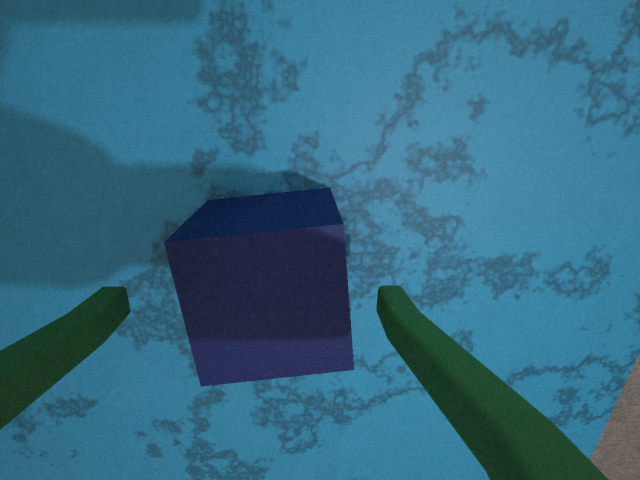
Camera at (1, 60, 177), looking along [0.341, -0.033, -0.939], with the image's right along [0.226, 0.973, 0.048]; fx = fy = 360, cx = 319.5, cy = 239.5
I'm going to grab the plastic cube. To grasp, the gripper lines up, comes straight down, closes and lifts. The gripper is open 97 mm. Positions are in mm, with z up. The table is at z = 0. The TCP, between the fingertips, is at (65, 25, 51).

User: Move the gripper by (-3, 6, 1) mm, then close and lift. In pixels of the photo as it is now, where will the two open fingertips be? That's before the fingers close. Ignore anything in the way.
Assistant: (140, 292) and (392, 291)

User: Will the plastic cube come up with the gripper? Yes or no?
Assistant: Yes

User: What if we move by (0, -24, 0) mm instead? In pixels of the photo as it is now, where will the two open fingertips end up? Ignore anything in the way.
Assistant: (68, 314) and (318, 313)

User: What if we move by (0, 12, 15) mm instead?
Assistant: (142, 315) and (418, 313)

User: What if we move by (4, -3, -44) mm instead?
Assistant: (164, 265) and (355, 265)

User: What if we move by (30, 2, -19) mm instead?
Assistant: (178, 334) and (385, 332)
